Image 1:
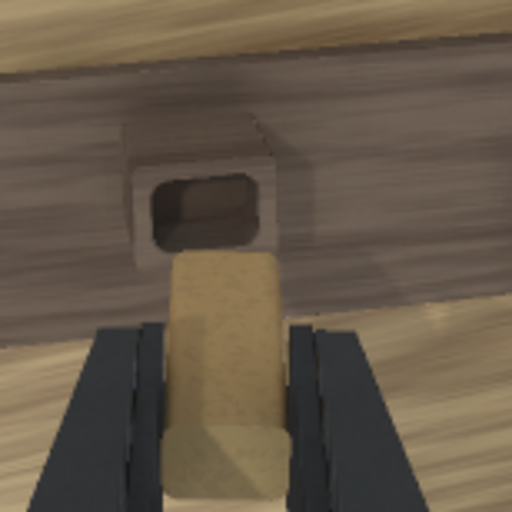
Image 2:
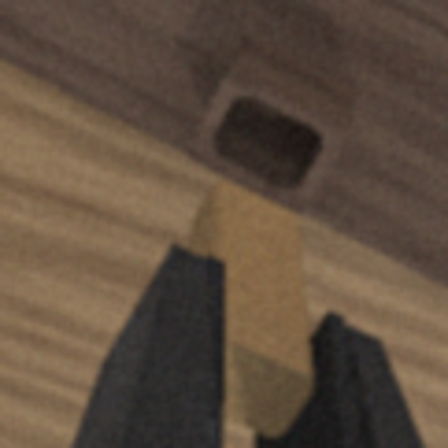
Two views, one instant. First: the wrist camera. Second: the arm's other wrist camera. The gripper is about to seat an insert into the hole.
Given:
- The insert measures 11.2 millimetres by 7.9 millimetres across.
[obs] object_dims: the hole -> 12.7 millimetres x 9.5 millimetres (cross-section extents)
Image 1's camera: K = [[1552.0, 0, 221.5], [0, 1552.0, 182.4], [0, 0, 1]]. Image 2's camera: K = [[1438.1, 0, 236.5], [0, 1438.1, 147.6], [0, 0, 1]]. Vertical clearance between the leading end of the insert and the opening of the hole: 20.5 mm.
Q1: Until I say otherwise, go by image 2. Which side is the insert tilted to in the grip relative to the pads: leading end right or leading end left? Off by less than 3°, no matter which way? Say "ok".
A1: ok
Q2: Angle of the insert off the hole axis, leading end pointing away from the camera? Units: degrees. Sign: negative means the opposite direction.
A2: 0
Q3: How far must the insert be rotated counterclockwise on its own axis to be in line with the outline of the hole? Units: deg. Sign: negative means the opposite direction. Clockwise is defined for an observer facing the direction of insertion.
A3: 2
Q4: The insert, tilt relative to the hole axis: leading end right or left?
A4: Left
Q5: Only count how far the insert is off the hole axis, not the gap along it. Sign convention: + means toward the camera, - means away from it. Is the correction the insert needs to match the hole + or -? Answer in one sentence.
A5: The correction is +.
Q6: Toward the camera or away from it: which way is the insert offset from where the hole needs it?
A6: Away
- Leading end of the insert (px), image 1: [225, 284]
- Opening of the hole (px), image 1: [205, 214]
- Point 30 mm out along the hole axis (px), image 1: [250, 337]
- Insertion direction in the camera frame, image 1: [-0.16, -0.40, 0.90]
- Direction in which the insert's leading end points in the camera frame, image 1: [0.00, -0.43, 0.90]
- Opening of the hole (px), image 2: [266, 143]
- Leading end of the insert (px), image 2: [244, 224]
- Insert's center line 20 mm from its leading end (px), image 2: [246, 318]
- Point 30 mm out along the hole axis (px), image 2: [228, 248]
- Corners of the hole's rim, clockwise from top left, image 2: [237, 89], [328, 136], [294, 196], [205, 150]
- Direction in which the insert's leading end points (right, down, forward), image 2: [0.00, -0.43, 0.90]
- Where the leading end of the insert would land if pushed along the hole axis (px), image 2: [269, 155]
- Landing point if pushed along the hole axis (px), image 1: [196, 205]
